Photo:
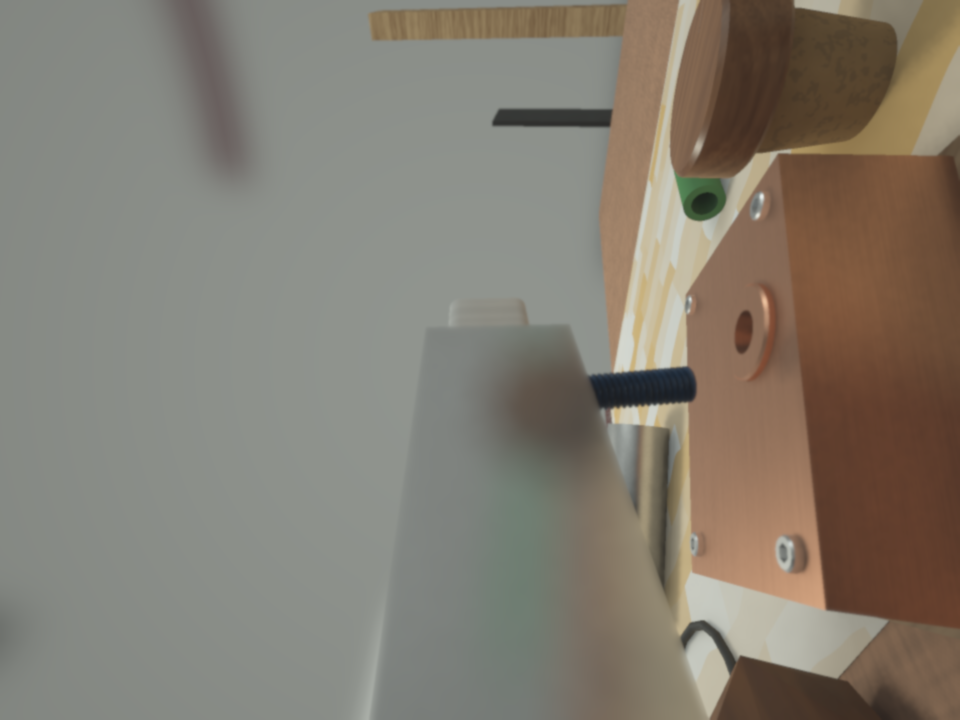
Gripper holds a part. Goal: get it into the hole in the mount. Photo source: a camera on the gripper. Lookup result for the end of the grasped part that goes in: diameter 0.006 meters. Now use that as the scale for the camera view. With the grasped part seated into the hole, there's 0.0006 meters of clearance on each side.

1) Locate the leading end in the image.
[689, 384]
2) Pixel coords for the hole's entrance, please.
[743, 332]
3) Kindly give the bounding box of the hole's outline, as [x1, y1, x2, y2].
[734, 309, 753, 354]
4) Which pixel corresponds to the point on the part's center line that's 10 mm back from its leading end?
[625, 389]
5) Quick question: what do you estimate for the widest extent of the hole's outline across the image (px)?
45 px
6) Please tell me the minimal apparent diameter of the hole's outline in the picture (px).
18 px
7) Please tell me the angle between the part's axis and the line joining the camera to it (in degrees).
66°
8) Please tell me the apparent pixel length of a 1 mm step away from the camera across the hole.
2.5
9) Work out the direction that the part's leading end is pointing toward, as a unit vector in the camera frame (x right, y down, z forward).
[1.00, -0.09, 0.01]
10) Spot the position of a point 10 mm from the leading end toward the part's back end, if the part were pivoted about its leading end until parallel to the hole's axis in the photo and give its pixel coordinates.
[623, 378]
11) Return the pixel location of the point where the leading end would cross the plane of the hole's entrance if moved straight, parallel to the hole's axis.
[748, 388]
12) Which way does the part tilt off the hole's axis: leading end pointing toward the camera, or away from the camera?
Away
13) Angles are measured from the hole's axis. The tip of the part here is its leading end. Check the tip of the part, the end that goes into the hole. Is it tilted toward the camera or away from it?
Away from it
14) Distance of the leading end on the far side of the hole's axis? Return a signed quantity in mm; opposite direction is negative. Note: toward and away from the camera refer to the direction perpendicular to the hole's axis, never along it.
-4
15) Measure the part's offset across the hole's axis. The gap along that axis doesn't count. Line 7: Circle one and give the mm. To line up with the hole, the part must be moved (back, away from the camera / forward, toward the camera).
Back, away from the camera, 4 mm
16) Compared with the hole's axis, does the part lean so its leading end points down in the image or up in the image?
Up
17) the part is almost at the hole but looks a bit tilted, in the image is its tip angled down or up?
its tip is angled up.
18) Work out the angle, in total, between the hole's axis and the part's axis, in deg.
12°
